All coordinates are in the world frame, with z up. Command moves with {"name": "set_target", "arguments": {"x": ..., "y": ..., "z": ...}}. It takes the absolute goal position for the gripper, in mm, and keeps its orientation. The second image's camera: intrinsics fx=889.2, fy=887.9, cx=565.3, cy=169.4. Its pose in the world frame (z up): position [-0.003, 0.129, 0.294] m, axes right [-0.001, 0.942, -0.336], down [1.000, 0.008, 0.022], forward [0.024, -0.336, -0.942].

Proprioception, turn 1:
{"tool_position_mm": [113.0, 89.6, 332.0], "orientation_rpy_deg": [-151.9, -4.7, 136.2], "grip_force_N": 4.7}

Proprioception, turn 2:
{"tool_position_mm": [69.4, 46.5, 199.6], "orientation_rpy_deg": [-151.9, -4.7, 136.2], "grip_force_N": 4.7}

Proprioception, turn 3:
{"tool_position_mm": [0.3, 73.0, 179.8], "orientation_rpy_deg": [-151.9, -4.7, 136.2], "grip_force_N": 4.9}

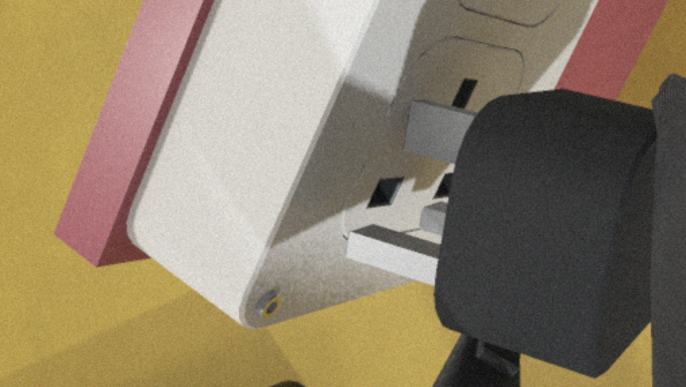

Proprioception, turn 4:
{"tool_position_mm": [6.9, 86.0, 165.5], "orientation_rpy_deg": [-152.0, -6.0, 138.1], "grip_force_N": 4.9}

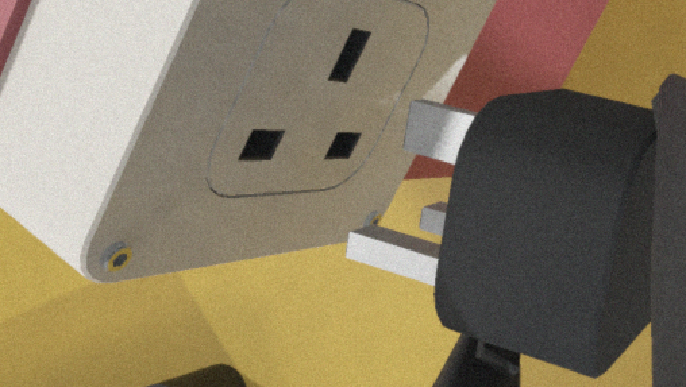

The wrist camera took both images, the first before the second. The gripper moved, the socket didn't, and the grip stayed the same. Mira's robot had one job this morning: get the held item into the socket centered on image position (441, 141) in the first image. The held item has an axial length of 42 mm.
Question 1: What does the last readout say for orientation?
[-152.0, -6.0, 138.1]
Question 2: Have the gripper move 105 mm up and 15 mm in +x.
{"name": "set_target", "arguments": {"x": 21.9, "y": 86.0, "z": 270.5}}
